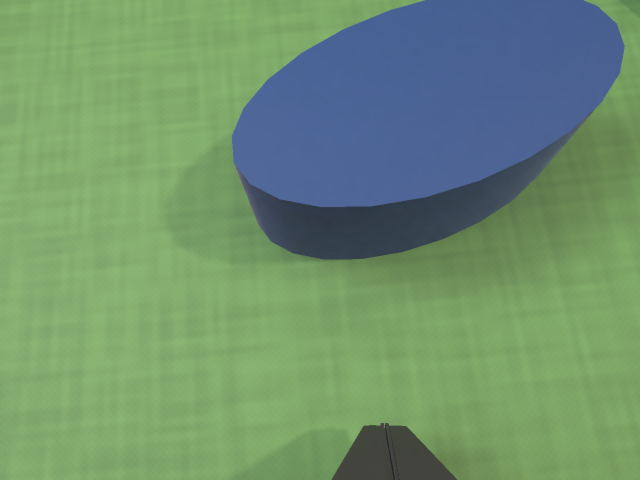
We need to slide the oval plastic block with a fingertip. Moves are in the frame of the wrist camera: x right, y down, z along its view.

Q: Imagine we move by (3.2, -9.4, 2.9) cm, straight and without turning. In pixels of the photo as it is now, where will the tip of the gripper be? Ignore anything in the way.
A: (496, 19)

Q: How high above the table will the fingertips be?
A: 1.6 cm

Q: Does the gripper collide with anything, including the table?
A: Yes.
